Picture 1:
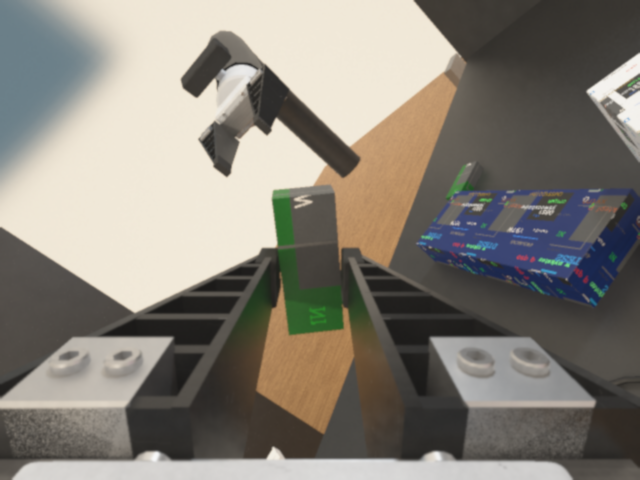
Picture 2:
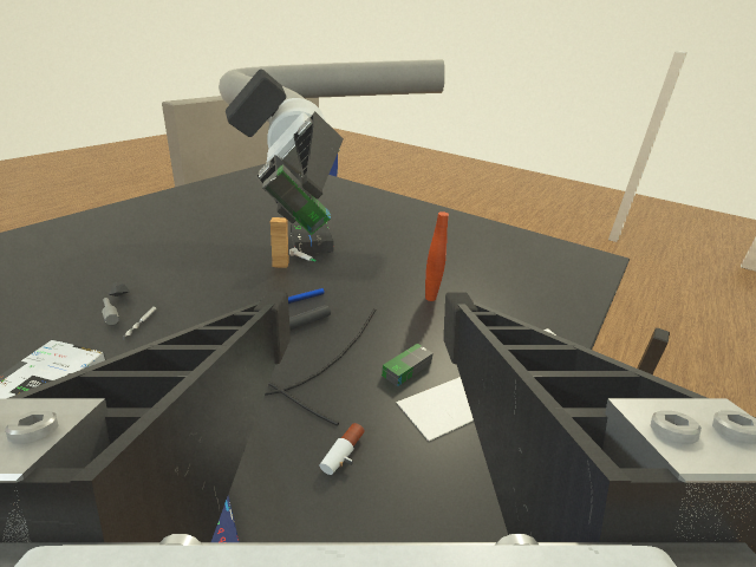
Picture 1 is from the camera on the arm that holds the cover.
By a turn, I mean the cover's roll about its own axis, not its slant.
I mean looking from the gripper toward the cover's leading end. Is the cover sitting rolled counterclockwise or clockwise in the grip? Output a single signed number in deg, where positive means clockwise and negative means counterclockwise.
-4.7
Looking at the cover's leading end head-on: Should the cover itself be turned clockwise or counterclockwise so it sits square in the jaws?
Counterclockwise
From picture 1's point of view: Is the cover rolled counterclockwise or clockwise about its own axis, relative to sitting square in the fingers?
Counterclockwise
